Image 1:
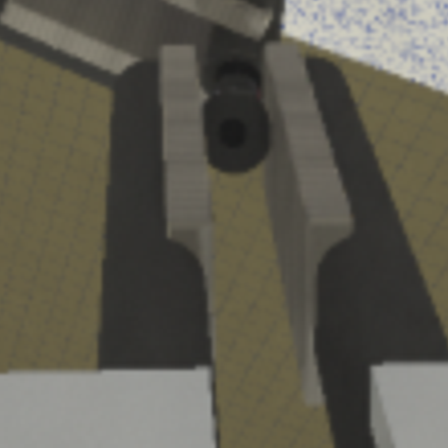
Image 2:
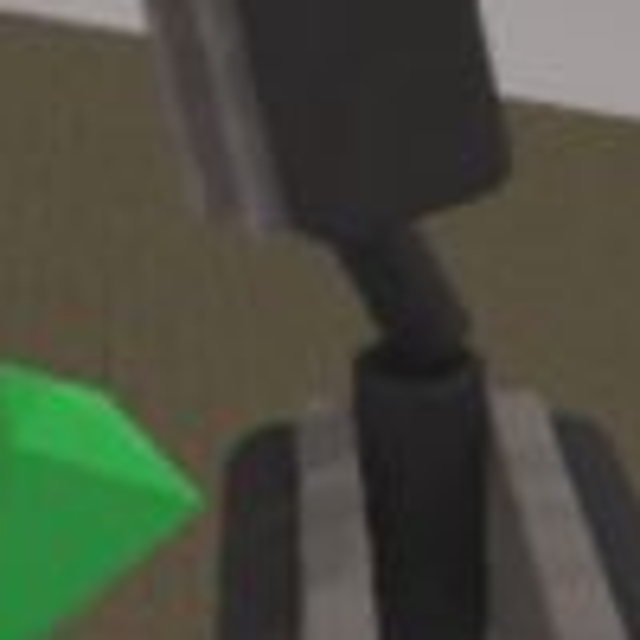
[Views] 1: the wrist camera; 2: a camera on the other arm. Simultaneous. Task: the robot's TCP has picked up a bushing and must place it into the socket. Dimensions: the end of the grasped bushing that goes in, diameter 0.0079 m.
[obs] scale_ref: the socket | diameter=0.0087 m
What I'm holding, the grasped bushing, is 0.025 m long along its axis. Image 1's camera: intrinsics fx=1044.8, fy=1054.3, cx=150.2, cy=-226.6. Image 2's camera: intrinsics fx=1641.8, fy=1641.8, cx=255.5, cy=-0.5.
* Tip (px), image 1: [236, 98]
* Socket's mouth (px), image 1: [238, 84]
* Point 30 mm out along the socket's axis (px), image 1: [215, 220]
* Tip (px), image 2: [432, 336]
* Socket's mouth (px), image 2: [418, 358]
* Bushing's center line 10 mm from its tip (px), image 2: [381, 247]
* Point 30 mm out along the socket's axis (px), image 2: [411, 29]
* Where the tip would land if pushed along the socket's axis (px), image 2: [432, 356]
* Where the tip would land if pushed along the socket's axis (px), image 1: [237, 91]

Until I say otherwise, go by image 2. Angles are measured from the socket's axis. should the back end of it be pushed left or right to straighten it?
right

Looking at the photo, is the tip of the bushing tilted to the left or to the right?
To the right.

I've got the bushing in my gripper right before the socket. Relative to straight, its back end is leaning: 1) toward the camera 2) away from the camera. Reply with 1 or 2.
1

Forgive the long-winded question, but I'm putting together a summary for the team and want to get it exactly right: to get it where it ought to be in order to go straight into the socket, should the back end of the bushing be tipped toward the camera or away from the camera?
Away

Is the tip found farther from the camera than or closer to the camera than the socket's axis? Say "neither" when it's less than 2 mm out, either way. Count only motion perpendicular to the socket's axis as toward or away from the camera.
neither

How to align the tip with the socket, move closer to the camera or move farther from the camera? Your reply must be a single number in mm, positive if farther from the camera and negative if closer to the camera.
-0.6
